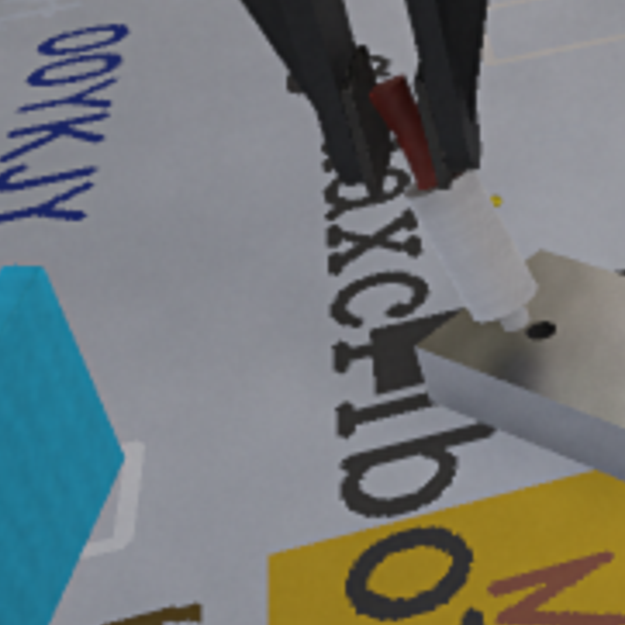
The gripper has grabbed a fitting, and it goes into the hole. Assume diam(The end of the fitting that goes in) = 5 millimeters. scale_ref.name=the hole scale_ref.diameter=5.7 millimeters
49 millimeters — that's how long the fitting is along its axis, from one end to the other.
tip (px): (517, 324)
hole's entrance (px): (541, 330)
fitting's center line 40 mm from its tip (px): (410, 130)
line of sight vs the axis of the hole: 55°
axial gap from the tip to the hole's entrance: 3.5 mm
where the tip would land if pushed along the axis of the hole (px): (521, 339)

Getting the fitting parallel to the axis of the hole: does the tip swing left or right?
left

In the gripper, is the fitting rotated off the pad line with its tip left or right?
right

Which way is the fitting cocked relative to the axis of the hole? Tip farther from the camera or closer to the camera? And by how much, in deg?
closer, 13°

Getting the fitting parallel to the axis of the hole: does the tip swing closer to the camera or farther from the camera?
farther
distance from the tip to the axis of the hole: 4.0 mm
